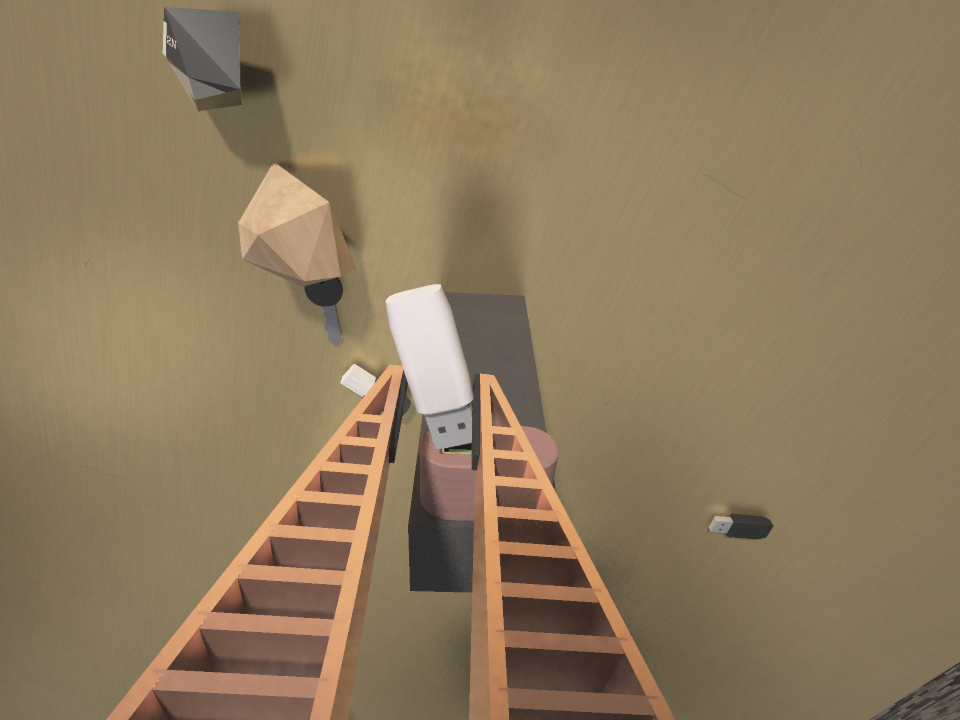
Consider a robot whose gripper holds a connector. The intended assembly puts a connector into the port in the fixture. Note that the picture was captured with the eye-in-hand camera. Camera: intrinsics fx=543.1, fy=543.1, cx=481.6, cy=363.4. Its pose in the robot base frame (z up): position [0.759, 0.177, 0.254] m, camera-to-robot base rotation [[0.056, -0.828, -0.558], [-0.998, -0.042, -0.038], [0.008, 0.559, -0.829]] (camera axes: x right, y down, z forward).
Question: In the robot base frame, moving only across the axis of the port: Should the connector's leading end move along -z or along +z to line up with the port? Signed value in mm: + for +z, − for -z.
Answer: -4.3
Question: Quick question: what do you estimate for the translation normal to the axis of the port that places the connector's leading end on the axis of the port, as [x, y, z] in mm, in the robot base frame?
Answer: [0.0, -2.4, -4.3]
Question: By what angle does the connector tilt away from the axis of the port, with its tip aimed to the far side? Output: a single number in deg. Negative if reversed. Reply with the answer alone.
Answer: -11
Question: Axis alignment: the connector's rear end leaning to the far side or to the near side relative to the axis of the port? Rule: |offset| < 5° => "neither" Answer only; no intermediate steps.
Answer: far side
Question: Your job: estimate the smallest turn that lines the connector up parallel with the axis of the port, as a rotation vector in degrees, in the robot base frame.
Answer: [0, -11, -17]
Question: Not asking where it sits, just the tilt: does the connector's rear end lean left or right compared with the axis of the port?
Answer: left
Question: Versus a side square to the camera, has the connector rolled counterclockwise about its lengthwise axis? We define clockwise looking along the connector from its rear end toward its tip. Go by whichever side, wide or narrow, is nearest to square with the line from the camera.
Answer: no
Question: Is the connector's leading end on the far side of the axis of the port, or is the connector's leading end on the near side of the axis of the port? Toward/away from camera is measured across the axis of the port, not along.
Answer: near side
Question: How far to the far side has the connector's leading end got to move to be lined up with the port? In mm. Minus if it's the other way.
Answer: 4.3
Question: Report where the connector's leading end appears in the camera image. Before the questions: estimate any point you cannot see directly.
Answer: [457, 441]
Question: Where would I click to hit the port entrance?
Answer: [466, 447]
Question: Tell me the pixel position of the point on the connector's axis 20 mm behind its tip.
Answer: [438, 376]
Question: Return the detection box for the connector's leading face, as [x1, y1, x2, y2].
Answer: [435, 433, 479, 450]
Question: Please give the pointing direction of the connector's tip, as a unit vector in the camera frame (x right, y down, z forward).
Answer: [0.23, 0.89, 0.38]
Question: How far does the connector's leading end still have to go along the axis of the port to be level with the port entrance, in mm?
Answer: 5.8 mm
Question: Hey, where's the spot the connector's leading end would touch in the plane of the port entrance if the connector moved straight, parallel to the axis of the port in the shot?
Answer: [457, 457]
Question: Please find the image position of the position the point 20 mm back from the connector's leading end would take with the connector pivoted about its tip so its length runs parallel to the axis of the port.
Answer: [460, 381]
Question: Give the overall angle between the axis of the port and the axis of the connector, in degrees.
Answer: 20°
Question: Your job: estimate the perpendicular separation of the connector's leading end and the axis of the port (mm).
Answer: 4.9 mm
